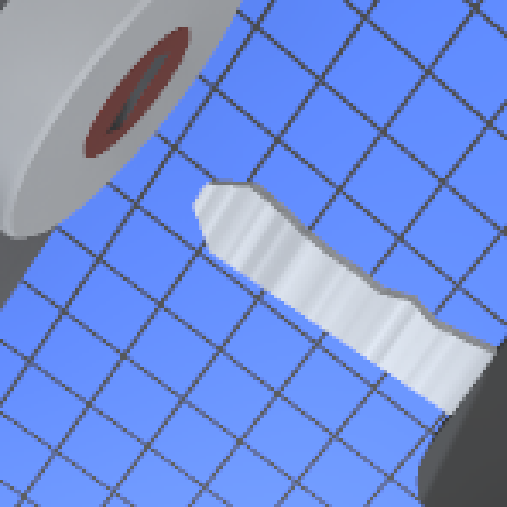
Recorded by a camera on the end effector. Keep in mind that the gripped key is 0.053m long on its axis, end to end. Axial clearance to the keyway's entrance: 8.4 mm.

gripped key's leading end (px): [203, 192]
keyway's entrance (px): [137, 93]
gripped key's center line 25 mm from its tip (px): [456, 366]
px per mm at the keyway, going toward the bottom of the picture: 12.5
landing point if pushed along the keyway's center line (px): [116, 123]
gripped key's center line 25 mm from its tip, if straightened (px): [444, 382]

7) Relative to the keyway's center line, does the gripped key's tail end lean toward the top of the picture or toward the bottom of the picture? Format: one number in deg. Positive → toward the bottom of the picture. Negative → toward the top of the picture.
-4

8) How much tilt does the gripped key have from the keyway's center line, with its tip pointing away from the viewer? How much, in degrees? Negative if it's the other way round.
1

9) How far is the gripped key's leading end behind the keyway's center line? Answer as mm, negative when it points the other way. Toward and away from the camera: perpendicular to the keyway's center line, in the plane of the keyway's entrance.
0.9

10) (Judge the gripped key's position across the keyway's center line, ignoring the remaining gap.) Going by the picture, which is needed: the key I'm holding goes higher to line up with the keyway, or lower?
higher

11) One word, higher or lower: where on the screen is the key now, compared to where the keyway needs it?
lower
